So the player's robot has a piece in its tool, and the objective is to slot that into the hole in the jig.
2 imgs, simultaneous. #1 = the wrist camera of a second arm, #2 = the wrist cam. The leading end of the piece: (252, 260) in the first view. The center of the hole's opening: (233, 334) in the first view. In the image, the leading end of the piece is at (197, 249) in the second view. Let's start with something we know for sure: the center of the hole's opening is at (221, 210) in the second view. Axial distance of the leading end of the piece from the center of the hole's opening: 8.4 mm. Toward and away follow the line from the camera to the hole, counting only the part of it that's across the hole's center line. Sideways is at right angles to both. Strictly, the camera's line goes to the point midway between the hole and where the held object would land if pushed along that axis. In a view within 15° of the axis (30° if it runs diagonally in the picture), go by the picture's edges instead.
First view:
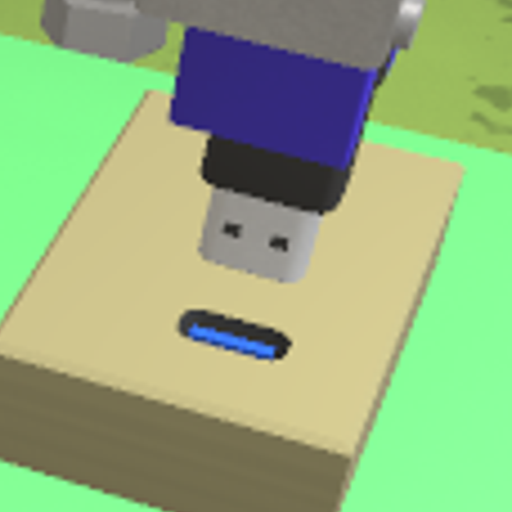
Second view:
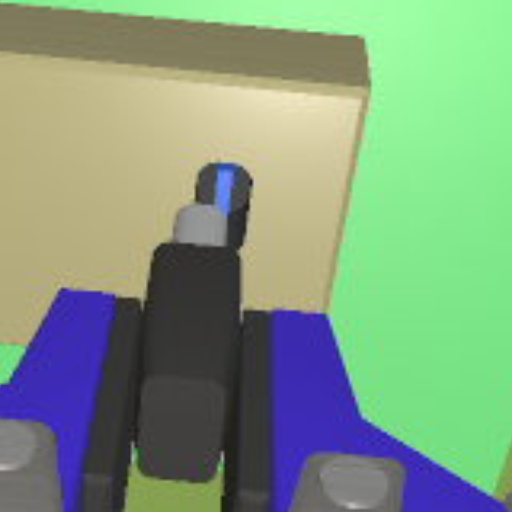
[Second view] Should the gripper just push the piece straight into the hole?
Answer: Not yet. Move the piece 2.0 mm to the right. Then slide it straight in.
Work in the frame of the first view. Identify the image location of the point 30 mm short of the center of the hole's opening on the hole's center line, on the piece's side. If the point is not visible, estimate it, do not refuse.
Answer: (291, 91)
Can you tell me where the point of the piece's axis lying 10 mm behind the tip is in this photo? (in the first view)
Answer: (272, 181)
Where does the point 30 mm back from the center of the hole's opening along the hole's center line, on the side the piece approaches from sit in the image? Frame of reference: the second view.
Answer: (202, 378)
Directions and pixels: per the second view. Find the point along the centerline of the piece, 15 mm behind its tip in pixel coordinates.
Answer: (189, 331)
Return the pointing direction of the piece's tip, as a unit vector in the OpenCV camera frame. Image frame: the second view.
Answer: [0.10, -0.57, 0.82]
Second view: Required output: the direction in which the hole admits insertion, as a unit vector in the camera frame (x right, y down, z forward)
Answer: [0.12, -0.58, 0.80]
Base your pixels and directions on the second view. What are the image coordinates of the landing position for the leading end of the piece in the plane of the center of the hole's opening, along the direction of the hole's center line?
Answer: (203, 209)
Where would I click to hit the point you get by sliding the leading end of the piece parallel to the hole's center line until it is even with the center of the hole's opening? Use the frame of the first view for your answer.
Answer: (236, 324)
